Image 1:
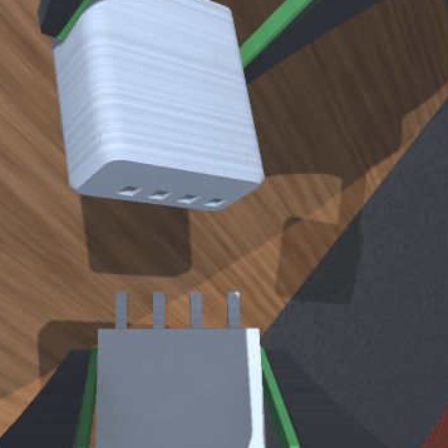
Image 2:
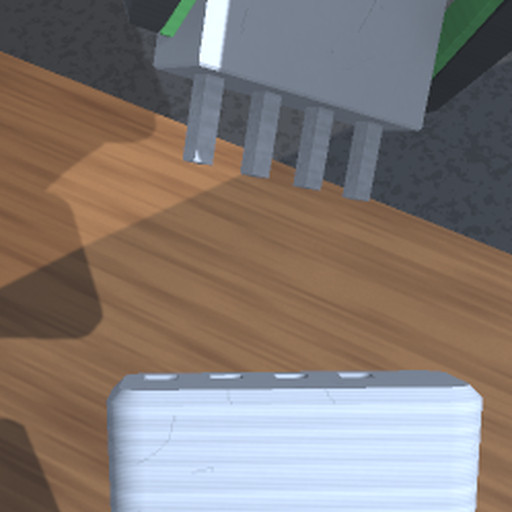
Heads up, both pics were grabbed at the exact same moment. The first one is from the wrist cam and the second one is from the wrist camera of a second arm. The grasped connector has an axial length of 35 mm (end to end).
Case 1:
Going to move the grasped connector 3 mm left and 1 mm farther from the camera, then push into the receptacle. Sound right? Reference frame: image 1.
No. That move goes the wrong way. Tilt the grasped connector's tail end 7° right and 6° farther from the camera, pivoting on its leading end. Turn it 33° clockwise, as seen from its tail end. Move the grasped connector 3 mm right and 1 mm farther from the camera. Then guide it straight in.
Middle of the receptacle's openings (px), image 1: (174, 197)
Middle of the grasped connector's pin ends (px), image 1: (177, 294)
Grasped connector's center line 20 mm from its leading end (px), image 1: (178, 385)
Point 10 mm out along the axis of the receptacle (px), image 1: (181, 238)
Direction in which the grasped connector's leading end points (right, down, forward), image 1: [0.00, -0.95, 0.32]
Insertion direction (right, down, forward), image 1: [-0.14, -0.96, 0.23]
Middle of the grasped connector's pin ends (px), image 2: (281, 182)
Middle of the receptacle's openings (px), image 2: (259, 376)
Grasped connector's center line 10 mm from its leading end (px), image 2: (296, 91)
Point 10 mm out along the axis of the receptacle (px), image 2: (259, 292)
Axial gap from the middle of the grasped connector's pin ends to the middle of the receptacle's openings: 23 mm
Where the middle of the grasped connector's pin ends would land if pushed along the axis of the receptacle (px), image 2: (279, 374)
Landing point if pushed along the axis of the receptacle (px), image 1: (161, 198)
